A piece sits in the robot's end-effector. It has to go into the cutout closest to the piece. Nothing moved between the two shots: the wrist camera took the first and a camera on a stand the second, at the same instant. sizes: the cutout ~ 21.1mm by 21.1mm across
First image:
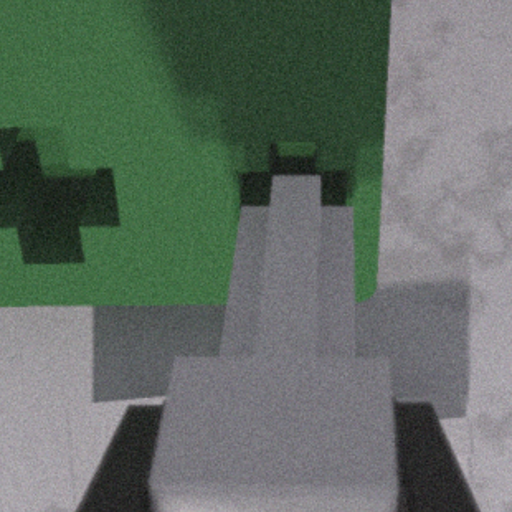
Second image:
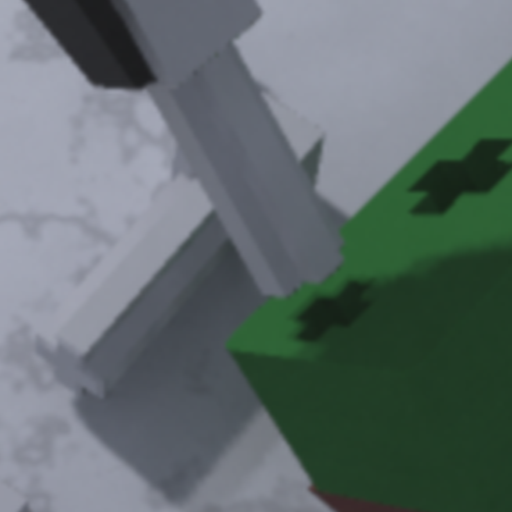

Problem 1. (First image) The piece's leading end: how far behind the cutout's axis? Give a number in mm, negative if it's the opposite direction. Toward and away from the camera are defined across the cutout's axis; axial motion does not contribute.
0
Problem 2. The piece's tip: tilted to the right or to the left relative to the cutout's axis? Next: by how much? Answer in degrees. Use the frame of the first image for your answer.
2 degrees right
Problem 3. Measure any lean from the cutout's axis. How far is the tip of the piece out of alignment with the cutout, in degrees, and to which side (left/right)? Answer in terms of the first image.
2 degrees, right
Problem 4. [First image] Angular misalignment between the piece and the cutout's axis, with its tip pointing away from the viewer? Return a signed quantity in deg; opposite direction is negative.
1
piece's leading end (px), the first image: [297, 224]
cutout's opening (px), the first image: [292, 195]
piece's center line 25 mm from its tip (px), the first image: [292, 298]
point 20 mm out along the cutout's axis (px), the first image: [292, 249]
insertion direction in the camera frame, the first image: [0.01, -0.68, 0.73]
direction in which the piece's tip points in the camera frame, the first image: [0.04, -0.67, 0.74]
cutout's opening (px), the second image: [332, 307]
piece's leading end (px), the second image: [306, 272]
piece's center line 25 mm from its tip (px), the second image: [256, 183]
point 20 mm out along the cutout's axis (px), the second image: [289, 239]
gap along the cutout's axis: 11 mm
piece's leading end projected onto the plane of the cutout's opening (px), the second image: [329, 310]
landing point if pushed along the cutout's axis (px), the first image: [297, 195]
